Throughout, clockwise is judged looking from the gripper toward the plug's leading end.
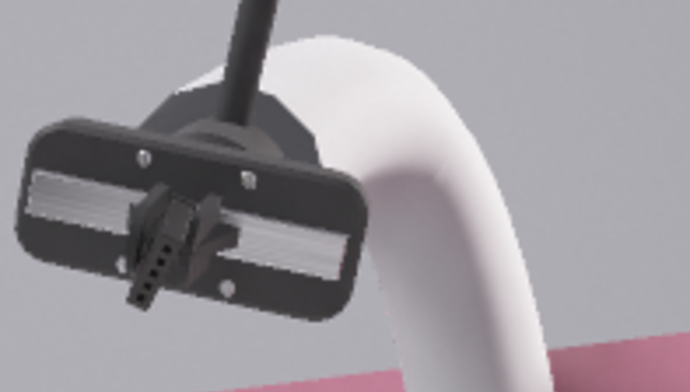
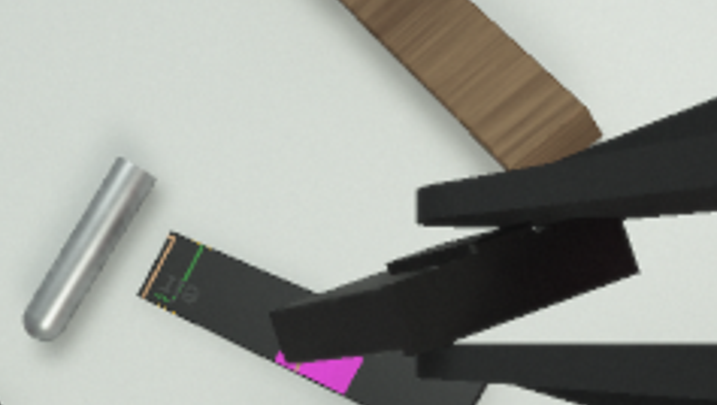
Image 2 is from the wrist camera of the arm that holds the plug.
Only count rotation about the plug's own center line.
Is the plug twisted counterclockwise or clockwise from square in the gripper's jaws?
Counterclockwise
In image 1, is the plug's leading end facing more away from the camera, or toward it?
Toward
